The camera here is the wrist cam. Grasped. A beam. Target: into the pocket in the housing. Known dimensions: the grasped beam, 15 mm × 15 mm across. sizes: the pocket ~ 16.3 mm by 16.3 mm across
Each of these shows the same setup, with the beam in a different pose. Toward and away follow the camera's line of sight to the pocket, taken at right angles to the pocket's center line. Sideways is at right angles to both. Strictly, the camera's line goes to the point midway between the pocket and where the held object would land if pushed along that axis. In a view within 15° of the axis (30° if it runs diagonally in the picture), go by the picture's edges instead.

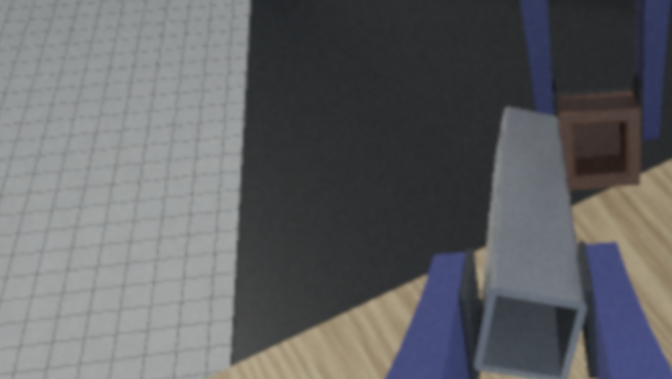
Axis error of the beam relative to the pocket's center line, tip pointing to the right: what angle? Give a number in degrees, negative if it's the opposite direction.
0
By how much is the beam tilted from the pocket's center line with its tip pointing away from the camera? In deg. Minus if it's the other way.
0
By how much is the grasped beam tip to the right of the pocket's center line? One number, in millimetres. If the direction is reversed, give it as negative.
-21
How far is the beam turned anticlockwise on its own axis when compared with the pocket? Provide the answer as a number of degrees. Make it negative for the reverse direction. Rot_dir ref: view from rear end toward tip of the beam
-16
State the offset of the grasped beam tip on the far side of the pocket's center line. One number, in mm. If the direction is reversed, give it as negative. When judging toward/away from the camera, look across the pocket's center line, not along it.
-15
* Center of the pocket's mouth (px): (600, 150)
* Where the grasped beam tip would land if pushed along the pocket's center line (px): (526, 115)

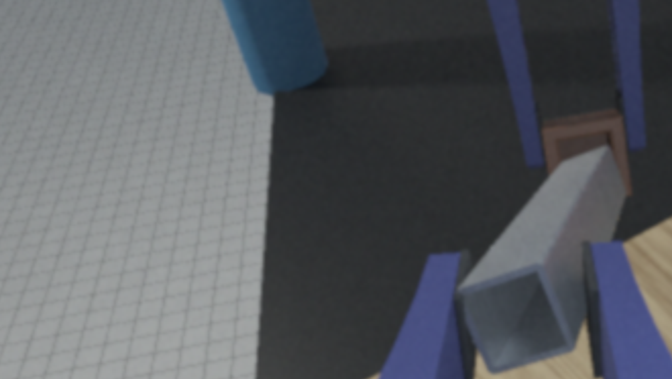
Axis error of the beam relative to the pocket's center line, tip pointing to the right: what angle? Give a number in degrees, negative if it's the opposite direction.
10
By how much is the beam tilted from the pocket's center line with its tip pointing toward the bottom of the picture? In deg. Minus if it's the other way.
-1
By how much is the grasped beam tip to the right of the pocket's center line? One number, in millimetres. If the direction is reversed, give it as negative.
0
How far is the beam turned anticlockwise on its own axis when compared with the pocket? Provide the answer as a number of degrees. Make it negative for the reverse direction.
12
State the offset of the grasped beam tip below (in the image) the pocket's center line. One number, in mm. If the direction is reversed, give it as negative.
0
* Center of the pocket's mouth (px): (587, 163)
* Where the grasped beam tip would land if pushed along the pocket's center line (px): (587, 163)

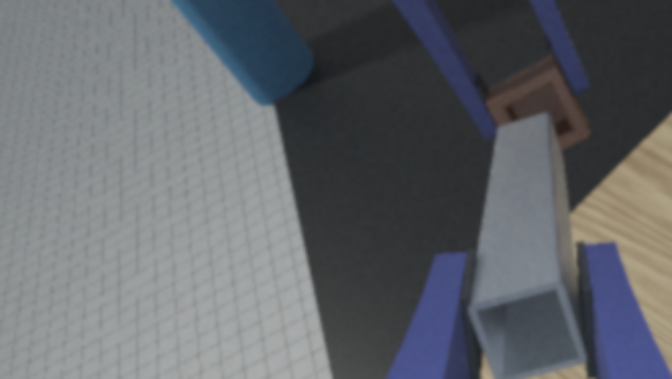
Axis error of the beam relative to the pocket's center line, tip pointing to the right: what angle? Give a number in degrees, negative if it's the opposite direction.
0
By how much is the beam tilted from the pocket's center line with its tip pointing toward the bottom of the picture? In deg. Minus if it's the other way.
0
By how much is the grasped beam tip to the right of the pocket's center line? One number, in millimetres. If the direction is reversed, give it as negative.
-3
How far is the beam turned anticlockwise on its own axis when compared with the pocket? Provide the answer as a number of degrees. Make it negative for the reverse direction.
-10
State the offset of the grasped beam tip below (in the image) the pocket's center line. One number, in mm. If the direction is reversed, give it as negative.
-2
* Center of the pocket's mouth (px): (538, 119)
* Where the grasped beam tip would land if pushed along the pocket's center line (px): (531, 114)

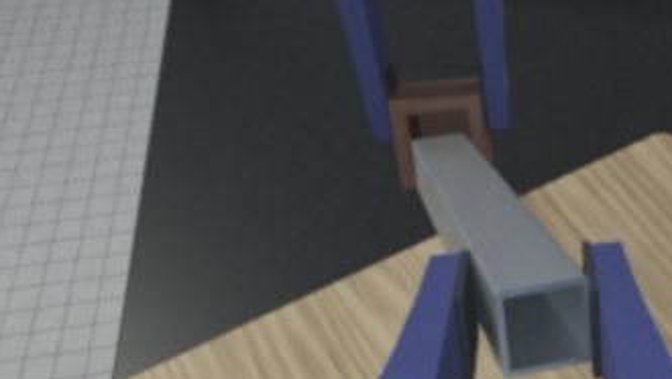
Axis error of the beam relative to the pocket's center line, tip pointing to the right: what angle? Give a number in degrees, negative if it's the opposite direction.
-12
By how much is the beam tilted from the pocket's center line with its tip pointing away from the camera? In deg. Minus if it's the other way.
8
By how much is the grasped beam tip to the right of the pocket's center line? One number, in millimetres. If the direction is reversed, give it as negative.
2
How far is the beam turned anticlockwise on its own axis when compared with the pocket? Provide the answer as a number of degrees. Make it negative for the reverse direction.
-1
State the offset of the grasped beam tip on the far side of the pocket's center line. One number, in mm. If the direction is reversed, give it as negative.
5
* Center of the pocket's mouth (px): (440, 143)
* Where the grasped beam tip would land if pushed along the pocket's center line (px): (442, 160)

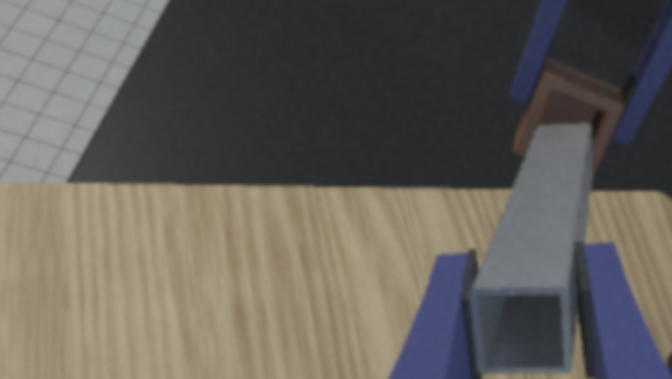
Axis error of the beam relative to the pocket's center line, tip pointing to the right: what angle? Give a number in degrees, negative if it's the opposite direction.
4
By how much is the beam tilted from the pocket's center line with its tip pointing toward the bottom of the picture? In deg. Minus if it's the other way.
2
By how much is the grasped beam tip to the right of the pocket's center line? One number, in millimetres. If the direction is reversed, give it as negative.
-1
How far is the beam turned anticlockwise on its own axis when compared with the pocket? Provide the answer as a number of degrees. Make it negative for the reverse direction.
25
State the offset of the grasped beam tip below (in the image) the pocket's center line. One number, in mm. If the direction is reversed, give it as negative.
3
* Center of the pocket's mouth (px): (568, 129)
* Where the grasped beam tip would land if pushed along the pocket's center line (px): (564, 139)

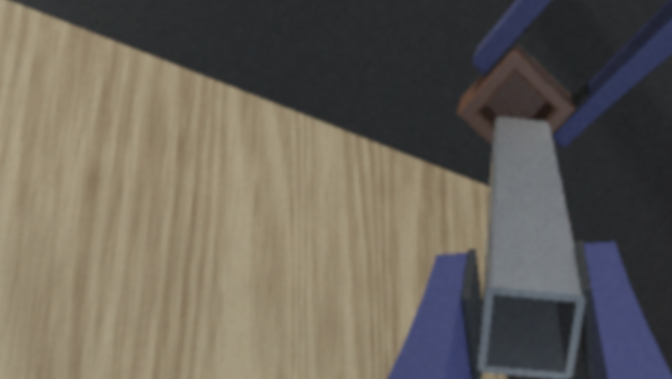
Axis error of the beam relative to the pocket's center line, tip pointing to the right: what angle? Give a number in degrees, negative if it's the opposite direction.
0
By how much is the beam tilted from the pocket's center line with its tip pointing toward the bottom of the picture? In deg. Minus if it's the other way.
0
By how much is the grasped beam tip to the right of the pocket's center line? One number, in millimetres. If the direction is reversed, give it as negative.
1
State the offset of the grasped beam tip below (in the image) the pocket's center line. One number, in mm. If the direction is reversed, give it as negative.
5
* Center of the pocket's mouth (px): (516, 111)
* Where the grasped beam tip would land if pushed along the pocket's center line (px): (518, 128)

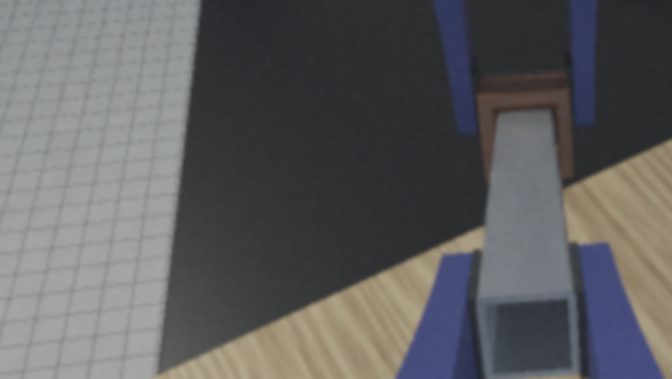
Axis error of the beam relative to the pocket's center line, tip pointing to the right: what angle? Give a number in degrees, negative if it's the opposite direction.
0
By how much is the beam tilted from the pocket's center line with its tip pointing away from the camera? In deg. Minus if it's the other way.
0
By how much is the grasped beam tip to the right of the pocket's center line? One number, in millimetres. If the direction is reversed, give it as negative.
0
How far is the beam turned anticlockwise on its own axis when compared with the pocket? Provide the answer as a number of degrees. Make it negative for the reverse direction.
0
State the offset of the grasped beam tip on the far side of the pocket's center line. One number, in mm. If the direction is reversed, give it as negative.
0
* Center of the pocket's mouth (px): (526, 138)
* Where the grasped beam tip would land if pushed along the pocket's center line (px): (526, 138)

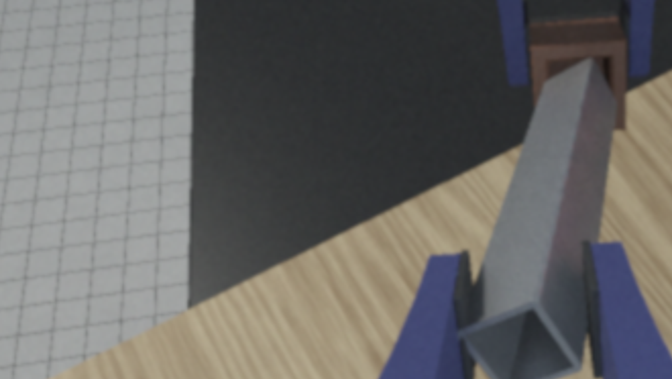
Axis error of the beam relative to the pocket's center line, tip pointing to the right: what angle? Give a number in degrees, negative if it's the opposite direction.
9
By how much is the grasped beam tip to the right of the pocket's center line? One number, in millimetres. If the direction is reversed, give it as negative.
0
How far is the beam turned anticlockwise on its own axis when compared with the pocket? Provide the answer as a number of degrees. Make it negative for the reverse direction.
27
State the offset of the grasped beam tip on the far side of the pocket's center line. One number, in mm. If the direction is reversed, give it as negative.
0
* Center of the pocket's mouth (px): (580, 90)
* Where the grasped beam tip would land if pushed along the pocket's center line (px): (580, 90)
